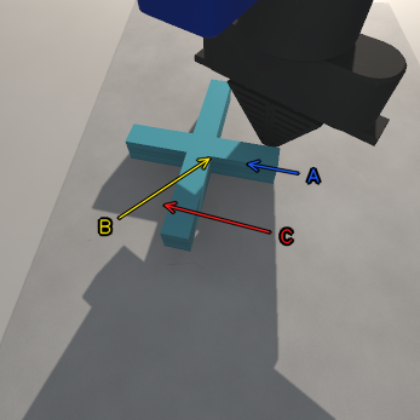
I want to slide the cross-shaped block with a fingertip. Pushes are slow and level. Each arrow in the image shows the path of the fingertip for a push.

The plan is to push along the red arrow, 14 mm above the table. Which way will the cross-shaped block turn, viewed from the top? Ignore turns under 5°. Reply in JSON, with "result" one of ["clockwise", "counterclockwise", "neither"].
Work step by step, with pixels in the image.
The push goes from (269, 232) to (165, 205).
In the image, it goes mostly left.
The center of mass is at (202, 153).
The push's line passes below the center of mass.
Pushing left, below the center of mass, turns it clockwise.
Answer: {"result": "clockwise"}
